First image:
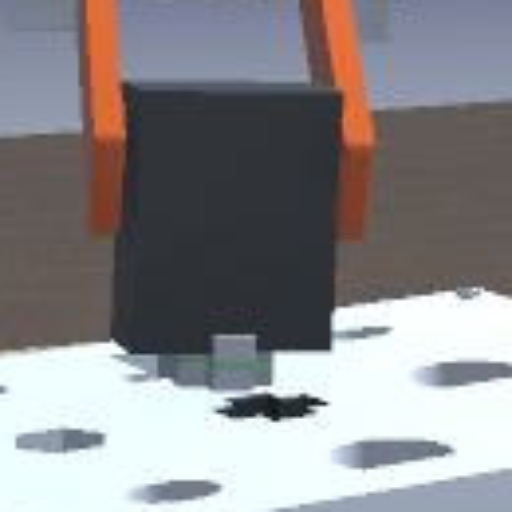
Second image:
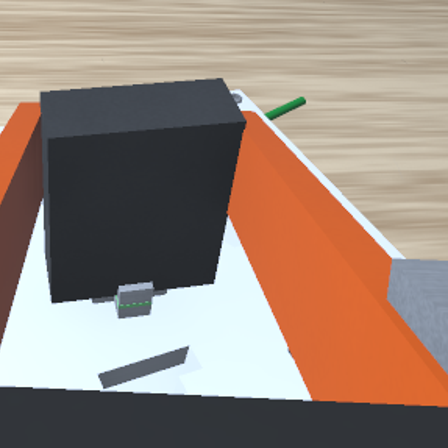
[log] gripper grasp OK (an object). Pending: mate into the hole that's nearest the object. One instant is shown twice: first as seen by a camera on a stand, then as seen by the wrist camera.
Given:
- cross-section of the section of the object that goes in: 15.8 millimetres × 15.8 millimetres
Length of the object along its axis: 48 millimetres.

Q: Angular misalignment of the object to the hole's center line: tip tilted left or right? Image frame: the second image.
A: right

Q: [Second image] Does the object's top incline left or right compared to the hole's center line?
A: left

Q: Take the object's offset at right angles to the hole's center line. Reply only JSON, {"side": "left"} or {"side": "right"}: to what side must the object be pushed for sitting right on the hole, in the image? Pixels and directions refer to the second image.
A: {"side": "left"}

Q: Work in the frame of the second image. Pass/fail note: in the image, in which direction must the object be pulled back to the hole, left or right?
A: Left

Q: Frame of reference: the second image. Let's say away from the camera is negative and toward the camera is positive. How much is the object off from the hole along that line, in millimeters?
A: +8.5 mm

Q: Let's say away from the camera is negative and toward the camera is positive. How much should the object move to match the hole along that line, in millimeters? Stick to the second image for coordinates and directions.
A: -8.5 mm

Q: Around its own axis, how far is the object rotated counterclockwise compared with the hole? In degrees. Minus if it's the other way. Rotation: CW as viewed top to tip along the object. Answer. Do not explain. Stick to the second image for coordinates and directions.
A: -12

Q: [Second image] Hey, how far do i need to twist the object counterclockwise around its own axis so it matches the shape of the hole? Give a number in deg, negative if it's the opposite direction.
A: 12

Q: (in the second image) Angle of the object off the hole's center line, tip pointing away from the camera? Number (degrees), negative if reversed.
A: 2

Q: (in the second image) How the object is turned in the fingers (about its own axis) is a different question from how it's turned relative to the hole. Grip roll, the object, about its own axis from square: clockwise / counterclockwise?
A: counterclockwise
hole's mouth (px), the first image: (270, 406)
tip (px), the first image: (219, 382)
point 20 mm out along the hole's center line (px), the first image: (267, 282)
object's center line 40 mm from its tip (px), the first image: (230, 134)
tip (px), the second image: (126, 286)
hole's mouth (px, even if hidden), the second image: (93, 256)
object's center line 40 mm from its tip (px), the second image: (137, 141)
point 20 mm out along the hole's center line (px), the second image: (102, 190)
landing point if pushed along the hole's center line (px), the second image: (125, 293)
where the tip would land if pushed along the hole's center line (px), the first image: (219, 395)
